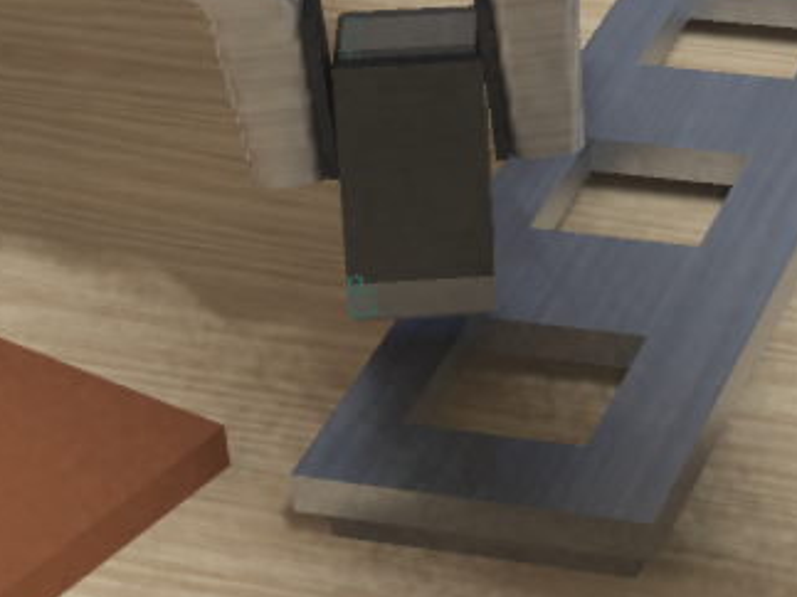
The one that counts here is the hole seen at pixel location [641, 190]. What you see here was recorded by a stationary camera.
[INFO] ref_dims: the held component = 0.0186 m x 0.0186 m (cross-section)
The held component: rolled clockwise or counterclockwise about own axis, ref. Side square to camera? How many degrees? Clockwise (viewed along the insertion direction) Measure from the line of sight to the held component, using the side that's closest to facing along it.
Clockwise, 2°
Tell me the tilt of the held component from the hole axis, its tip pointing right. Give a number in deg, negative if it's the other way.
-3
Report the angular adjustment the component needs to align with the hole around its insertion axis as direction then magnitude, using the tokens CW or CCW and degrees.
CW 22
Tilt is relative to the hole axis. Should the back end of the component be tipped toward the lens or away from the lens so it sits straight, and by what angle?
Toward the lens, 8°
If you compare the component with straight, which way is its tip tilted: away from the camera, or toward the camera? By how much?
Toward the camera, 8 degrees
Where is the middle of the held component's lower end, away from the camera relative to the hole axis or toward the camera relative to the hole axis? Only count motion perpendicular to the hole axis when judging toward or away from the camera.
Toward
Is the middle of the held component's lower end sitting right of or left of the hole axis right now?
Left
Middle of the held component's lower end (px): (424, 289)
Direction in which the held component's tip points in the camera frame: [0.02, 0.95, 0.31]
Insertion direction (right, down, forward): [0.05, 0.90, 0.44]
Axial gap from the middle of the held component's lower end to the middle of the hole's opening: 5.8 mm
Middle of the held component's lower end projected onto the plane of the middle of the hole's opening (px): (429, 327)
